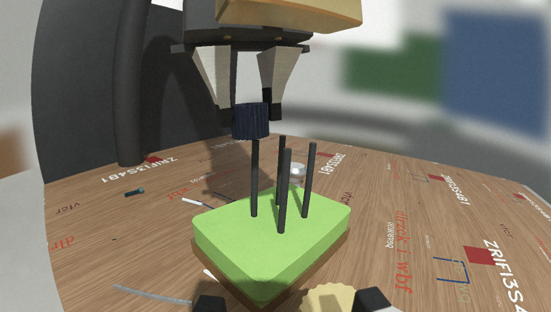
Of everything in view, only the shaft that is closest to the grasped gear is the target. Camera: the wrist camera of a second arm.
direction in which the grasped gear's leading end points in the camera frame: [0.04, 0.94, 0.33]
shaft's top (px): (255, 140)
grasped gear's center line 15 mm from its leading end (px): (249, 115)
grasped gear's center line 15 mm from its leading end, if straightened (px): (251, 115)
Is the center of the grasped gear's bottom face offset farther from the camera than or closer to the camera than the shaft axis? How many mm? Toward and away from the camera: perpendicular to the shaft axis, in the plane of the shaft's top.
Hard to tell from this view: somewhere between 11.0 mm closer and 4.0 mm farther. I'd look again from closer, or from another side.
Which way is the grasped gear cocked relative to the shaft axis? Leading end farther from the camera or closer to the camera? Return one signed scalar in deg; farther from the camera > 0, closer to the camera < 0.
+2
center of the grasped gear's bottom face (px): (250, 135)
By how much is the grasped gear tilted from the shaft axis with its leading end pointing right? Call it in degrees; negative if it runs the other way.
+6
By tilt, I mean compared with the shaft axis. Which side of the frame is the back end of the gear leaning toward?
Left
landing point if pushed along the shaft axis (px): (250, 140)
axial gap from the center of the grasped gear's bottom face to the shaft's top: 3.7 mm
